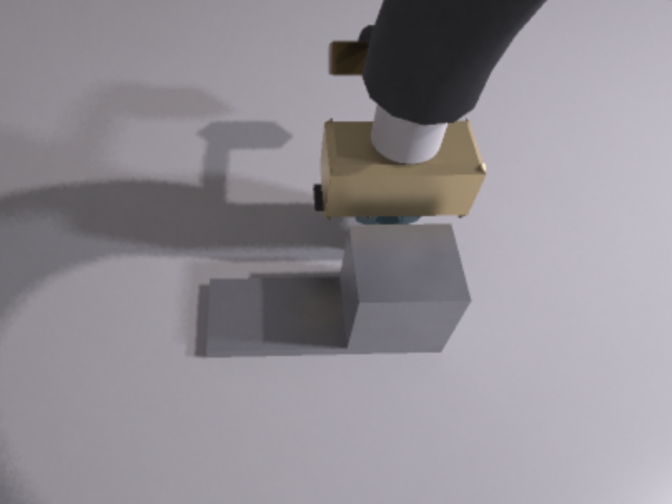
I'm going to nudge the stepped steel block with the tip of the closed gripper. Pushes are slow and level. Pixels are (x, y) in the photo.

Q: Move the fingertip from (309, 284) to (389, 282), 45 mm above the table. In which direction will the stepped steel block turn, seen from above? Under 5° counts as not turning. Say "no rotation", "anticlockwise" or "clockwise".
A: no rotation
